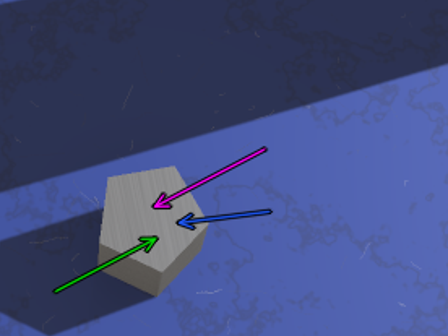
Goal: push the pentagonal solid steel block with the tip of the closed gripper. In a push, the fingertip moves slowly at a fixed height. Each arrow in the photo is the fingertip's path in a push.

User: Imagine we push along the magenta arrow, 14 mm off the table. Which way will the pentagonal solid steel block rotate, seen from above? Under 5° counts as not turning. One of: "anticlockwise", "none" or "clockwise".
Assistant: anticlockwise
